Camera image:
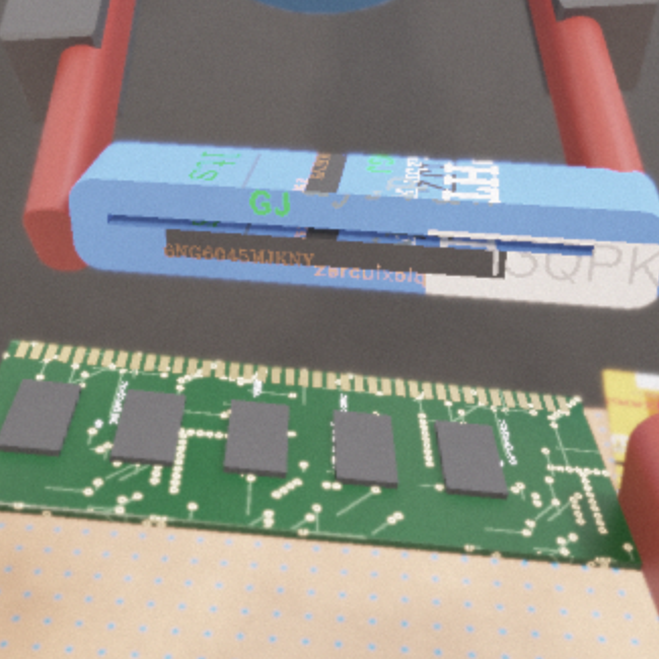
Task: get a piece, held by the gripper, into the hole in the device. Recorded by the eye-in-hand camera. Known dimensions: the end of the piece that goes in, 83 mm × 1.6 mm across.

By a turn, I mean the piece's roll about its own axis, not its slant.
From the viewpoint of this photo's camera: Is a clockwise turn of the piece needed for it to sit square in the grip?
No

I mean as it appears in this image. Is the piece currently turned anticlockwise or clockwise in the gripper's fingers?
Clockwise

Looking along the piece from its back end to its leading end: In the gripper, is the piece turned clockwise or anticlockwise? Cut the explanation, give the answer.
Clockwise

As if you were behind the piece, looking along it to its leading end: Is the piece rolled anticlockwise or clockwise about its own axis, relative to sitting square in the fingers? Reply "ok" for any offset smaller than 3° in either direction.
Clockwise
